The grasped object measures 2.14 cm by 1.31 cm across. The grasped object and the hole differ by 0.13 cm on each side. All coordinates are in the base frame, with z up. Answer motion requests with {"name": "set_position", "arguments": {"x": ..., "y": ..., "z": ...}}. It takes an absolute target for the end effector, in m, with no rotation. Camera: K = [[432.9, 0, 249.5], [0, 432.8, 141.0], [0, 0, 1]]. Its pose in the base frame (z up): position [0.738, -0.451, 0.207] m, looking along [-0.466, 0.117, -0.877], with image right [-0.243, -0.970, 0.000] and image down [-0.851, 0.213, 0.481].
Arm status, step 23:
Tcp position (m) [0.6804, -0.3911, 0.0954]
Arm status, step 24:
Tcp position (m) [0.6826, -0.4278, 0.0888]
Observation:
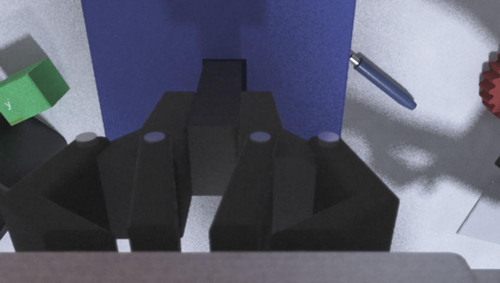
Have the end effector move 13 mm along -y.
{"name": "set_position", "arguments": {"x": 0.6826, "y": -0.4408, "z": 0.0888}}
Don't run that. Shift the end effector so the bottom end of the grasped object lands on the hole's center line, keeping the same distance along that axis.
{"name": "set_position", "arguments": {"x": 0.6815, "y": -0.4280, "z": 0.0888}}
